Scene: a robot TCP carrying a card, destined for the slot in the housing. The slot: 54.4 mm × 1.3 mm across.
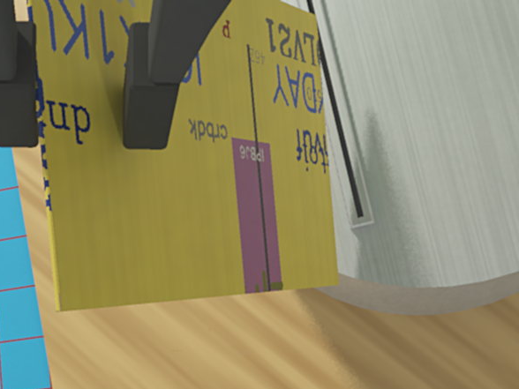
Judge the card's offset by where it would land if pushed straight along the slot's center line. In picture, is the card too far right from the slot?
No
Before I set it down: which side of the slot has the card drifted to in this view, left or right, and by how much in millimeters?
Left, 2.7 millimeters
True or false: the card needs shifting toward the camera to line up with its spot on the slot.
False
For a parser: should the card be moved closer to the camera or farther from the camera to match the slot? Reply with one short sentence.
It should be moved farther from the camera.
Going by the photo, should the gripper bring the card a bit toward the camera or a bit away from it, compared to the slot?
A bit away from the camera, 14.2 mm.
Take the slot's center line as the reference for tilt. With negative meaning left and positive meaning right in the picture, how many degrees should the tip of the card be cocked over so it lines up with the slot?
-23.1°
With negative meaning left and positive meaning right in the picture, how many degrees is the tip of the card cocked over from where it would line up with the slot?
23.1°
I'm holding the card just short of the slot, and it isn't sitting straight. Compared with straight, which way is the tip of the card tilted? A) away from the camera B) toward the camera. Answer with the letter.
A
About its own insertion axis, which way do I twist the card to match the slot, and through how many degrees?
Counterclockwise, through 9.9 degrees.
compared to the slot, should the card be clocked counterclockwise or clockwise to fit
counterclockwise
